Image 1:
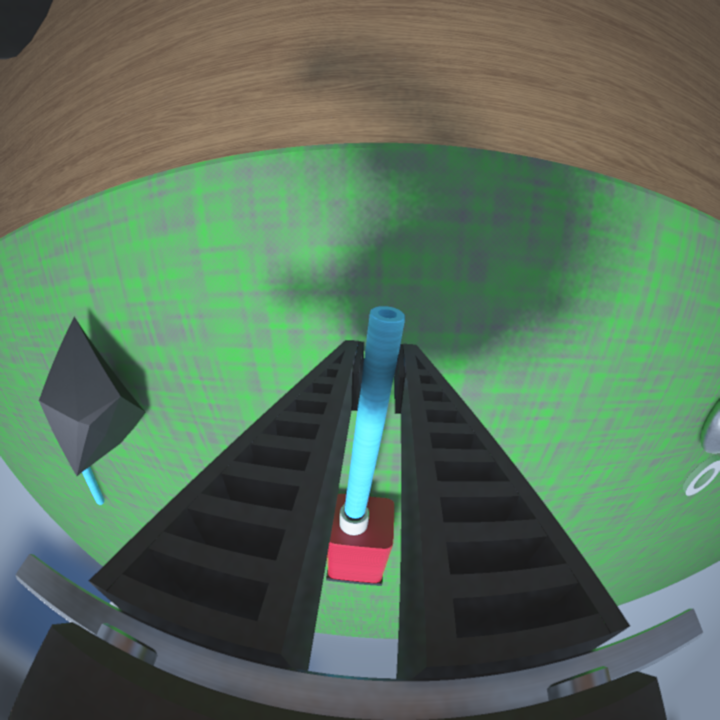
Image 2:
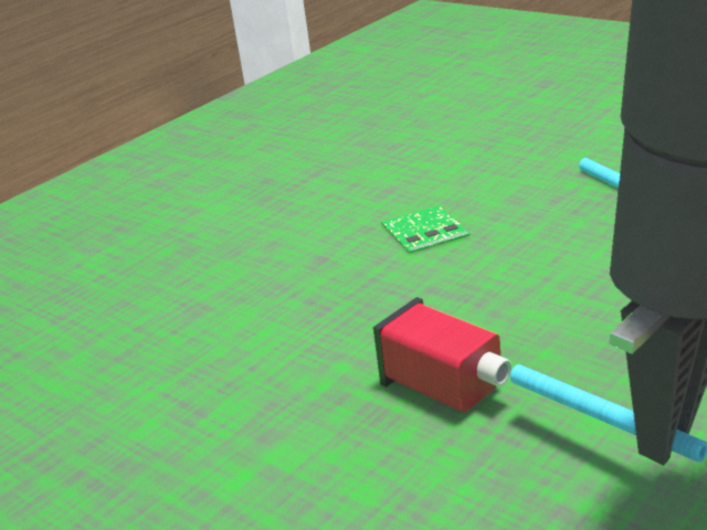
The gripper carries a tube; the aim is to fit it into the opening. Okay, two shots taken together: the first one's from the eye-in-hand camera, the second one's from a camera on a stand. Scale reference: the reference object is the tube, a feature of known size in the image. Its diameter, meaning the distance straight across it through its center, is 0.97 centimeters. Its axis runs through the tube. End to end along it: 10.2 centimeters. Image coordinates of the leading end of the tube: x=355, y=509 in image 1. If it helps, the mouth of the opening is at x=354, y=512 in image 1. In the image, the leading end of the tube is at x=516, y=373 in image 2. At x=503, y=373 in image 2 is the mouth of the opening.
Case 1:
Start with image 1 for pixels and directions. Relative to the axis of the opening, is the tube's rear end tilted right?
yes
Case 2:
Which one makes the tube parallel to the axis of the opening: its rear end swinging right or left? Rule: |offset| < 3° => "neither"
neither
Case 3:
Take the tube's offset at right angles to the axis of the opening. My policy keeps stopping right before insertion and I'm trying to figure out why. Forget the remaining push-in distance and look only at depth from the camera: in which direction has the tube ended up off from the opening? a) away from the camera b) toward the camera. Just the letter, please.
b
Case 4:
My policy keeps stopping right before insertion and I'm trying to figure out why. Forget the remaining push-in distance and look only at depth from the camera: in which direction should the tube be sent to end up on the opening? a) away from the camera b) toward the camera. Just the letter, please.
a
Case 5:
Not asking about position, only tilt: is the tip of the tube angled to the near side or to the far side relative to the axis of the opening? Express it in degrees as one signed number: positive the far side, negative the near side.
2
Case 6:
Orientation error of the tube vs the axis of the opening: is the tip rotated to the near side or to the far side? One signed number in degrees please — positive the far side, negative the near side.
2
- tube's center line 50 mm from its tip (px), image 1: x=366, y=441
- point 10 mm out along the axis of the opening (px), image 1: x=355, y=501
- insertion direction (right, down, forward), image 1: [-0.06, 0.84, 0.53]
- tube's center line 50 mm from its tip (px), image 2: x=601, y=409
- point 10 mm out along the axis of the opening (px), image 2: x=519, y=380
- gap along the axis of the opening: 8.3 mm
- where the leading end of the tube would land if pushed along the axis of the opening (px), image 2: x=502, y=368
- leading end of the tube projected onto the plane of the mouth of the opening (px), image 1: x=354, y=517
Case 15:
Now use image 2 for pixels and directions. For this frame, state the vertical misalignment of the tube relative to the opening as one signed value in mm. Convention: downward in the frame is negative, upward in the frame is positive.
+2.2 mm
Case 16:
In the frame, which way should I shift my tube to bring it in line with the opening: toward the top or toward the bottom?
bottom
